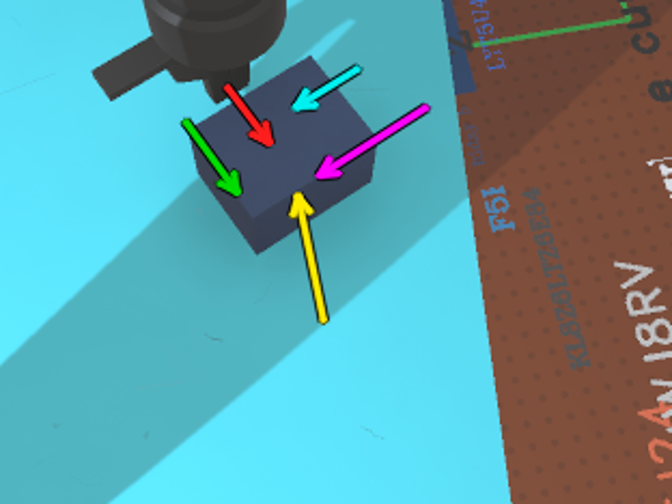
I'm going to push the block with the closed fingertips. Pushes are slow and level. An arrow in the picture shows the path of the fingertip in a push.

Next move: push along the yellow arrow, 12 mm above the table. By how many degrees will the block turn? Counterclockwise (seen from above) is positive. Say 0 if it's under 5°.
0
